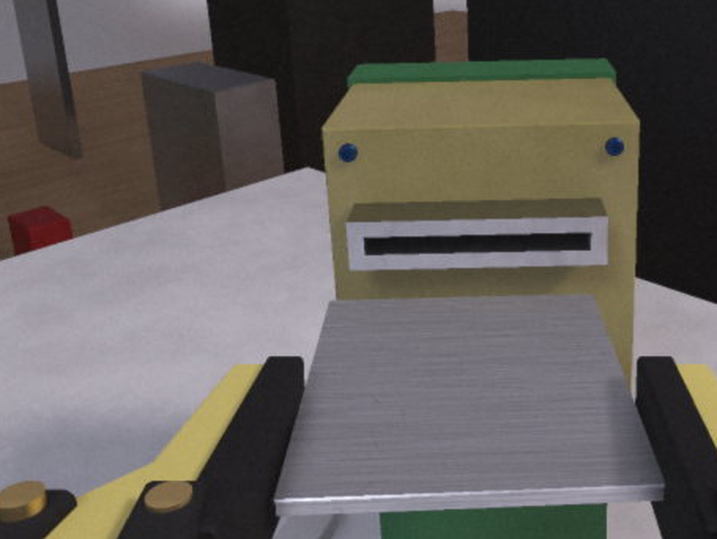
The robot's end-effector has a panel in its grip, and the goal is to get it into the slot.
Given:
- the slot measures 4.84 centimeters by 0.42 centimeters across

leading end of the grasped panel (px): x=462, y=302
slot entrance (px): x=477, y=243
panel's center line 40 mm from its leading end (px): x=469, y=450
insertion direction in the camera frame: [0.00, -0.28, 0.96]
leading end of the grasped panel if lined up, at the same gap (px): x=475, y=311
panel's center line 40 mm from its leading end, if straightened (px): x=453, y=451
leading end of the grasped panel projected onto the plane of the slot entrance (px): x=466, y=236
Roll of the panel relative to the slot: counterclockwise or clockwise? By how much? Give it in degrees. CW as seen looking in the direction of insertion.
clockwise, 1 deg
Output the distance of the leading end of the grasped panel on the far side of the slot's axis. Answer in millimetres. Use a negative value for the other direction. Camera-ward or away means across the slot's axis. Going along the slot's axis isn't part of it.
-2
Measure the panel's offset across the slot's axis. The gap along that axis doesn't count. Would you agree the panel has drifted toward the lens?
Yes
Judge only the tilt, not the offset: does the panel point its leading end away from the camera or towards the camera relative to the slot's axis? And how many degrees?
0 deg
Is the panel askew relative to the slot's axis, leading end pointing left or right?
left
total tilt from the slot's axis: 3 deg
